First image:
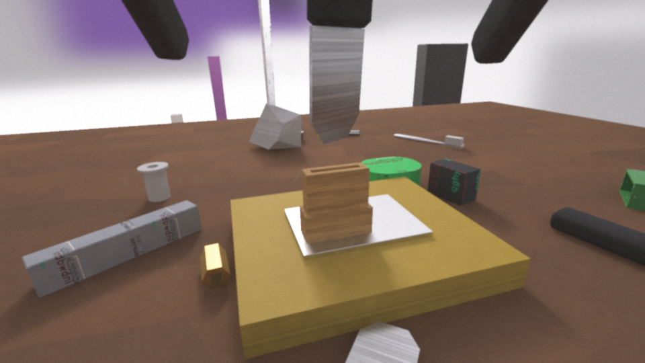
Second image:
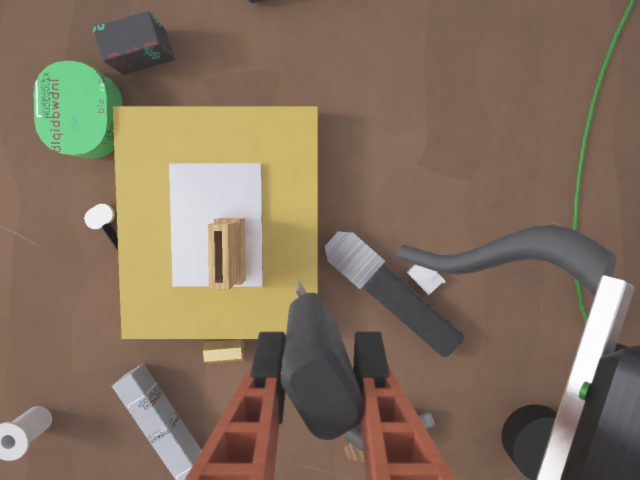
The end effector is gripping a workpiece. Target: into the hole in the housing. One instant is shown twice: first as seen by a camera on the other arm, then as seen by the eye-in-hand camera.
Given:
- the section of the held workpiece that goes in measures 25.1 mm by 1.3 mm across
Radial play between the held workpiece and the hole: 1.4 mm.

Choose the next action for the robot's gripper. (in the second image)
Tilt the workpiece's back end 3° left, pivoting on its tip. Twist it 30° clockwise, as seen from its back end. Shift the workpiece 50 mm left and 17 mm up in the image. Then slide it straight in.

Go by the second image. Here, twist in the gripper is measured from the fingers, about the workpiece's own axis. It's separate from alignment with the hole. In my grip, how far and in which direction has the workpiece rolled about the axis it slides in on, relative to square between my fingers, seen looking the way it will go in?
30° counterclockwise

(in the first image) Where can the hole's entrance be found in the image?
(335, 168)

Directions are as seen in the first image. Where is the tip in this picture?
(335, 140)

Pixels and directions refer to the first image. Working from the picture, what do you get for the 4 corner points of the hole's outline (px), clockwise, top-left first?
(309, 170), (358, 164), (360, 167), (311, 172)

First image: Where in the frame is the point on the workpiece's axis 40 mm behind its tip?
(339, 14)

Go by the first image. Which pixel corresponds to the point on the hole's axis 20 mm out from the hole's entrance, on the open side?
(335, 132)

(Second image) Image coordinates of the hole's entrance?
(218, 257)

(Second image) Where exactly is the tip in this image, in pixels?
(311, 300)

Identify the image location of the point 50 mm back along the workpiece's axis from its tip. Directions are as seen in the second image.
(314, 327)

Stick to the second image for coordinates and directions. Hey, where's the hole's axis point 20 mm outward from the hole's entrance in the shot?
(208, 261)

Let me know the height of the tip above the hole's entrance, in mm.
29 mm

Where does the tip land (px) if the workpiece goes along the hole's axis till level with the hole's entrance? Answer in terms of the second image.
(312, 288)

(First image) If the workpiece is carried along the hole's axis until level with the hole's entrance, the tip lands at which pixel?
(335, 213)

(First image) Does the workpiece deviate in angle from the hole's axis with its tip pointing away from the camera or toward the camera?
away

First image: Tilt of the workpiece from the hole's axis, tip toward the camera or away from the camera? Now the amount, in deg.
away, 2°
